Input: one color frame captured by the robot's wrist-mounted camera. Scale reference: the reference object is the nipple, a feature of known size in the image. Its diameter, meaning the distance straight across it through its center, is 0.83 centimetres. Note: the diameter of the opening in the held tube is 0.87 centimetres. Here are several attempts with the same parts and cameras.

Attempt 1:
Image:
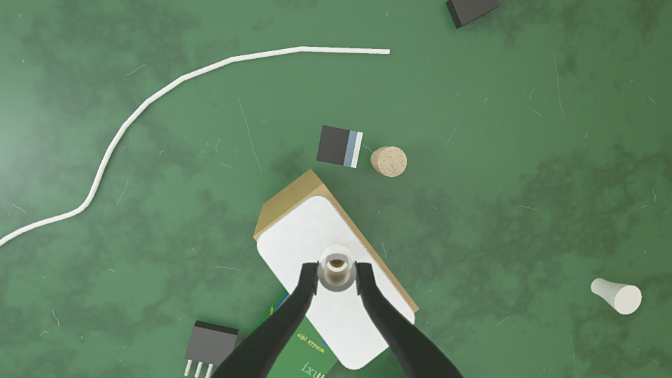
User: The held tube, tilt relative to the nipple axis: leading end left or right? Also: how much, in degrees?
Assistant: 0.0°
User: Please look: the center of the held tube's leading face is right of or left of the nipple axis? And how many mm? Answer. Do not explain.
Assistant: 0 mm
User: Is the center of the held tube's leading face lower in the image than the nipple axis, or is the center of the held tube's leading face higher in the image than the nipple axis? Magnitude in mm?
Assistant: 0 mm
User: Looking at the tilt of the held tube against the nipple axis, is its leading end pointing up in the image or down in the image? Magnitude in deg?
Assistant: 0.0°
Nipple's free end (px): (336, 259)
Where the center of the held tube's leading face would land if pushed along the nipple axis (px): (336, 259)
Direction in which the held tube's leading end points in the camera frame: [0.00, 0.04, 1.00]

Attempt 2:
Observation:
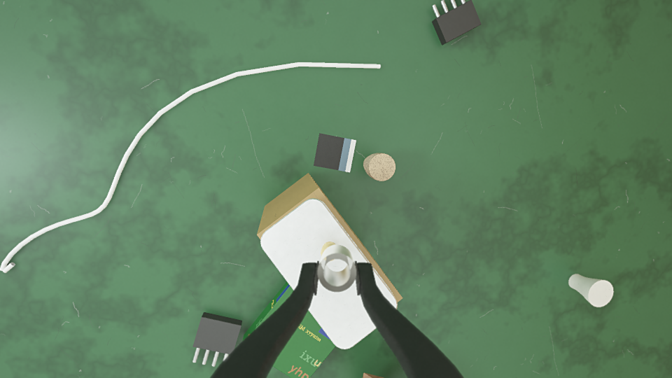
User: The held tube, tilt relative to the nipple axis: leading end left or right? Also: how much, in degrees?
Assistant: 0.0°
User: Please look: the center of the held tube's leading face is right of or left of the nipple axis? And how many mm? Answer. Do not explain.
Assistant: 4 mm right
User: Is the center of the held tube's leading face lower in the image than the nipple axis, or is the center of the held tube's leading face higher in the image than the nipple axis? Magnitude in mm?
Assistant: 1 mm higher
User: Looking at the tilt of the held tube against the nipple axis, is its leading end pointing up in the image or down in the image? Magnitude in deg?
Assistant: 0.0°
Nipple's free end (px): (329, 254)
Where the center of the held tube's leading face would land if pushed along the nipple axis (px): (336, 251)
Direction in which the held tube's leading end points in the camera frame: [0.00, 0.04, 1.00]

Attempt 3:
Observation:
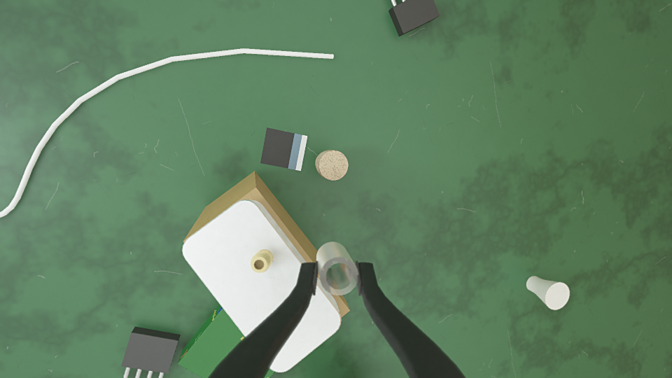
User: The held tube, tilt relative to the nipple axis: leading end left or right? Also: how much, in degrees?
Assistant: 0.8° left
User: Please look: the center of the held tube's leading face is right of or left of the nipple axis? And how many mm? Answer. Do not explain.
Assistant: 29 mm right
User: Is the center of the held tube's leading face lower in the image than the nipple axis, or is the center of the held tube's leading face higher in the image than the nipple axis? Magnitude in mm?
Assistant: 3 mm higher
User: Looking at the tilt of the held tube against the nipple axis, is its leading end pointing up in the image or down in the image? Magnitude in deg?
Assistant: 5.2° up
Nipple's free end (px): (259, 264)
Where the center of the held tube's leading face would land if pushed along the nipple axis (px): (331, 255)
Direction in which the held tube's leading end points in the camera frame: [-0.10, -0.05, 0.99]

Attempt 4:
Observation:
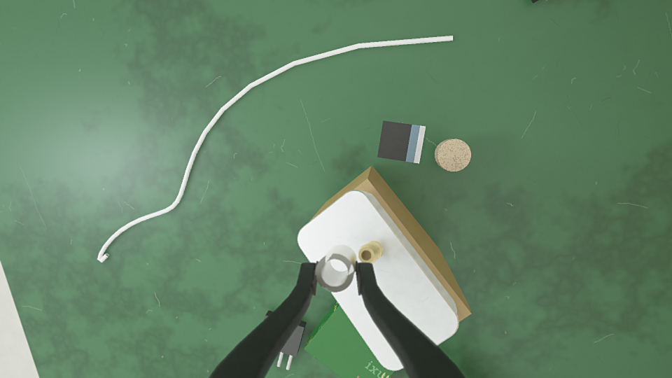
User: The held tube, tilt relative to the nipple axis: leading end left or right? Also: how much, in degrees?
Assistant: 9.9° left
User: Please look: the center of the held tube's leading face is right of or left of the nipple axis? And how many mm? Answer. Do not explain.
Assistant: 10 mm left
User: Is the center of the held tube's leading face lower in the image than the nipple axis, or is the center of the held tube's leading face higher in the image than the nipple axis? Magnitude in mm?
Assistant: 2 mm lower
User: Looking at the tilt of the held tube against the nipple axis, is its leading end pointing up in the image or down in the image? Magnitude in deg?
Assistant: 0.5° up
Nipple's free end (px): (366, 255)
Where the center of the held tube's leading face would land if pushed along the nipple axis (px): (342, 259)
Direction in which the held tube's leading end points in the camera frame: [0.09, 0.04, 1.00]

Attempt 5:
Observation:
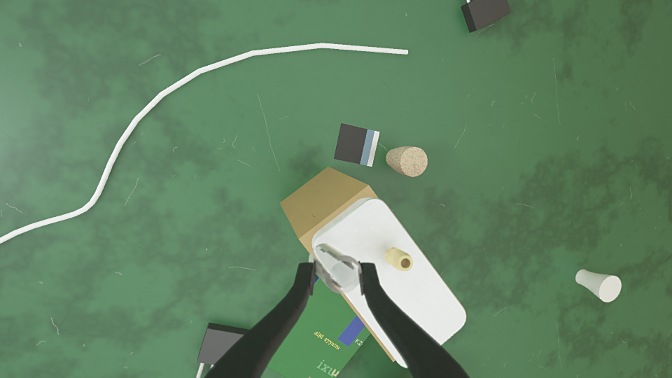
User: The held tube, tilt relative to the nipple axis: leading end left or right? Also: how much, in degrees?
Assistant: 8.8° left
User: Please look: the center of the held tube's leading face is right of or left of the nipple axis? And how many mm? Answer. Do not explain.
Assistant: 33 mm left
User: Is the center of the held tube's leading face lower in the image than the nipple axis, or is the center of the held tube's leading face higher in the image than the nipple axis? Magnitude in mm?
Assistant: 3 mm higher
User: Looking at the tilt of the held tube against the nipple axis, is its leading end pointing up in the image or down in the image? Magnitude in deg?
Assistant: 1.8° up
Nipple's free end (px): (405, 263)
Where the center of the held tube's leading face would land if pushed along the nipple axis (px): (324, 258)
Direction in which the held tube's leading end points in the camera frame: [-0.27, -0.01, 0.96]

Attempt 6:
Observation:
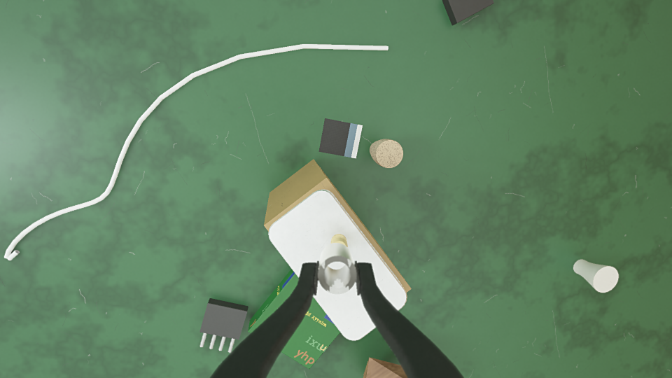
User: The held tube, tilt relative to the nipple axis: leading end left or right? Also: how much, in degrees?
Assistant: 0.9° left
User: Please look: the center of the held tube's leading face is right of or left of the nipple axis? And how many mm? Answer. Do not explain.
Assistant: 1 mm left
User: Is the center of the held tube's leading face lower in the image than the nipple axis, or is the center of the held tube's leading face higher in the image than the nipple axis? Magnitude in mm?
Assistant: 0 mm
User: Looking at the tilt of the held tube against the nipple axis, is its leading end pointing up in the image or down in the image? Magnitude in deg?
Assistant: 0.0°
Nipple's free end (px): (339, 247)
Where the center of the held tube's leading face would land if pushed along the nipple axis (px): (336, 247)
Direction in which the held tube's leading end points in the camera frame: [-0.02, -0.02, 1.00]

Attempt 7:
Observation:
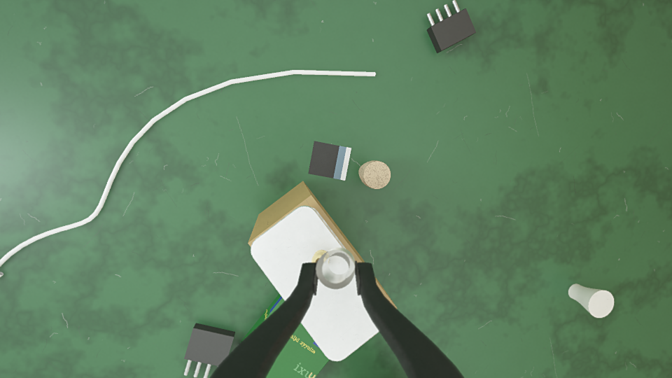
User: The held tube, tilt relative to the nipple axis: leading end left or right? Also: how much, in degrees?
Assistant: 2.9° right
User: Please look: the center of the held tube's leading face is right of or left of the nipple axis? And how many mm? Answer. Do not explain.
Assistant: 9 mm right
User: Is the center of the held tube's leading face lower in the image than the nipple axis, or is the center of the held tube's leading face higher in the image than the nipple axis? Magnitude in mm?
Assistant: 2 mm higher
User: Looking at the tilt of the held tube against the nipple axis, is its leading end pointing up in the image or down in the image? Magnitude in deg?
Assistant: 2.9° down
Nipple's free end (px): (319, 262)
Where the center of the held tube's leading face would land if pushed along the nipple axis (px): (338, 256)
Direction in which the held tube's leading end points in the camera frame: [0.05, 0.12, 0.99]

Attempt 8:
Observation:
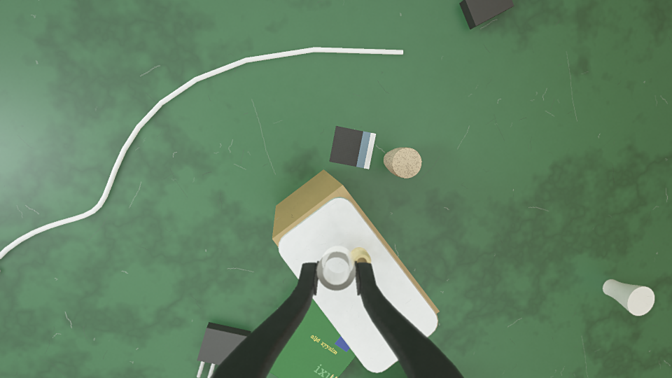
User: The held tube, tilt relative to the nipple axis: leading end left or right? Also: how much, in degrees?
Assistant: 1.3° right
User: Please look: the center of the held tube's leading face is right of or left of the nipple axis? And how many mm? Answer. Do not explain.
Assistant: 10 mm left
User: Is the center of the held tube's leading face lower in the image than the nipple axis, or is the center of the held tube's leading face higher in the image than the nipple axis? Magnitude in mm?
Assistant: 0 mm
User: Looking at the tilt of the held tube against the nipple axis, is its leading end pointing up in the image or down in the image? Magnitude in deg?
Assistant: 2.2° down
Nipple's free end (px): (361, 262)
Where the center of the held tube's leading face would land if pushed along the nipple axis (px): (337, 261)
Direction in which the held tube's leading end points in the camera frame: [0.02, 0.08, 1.00]
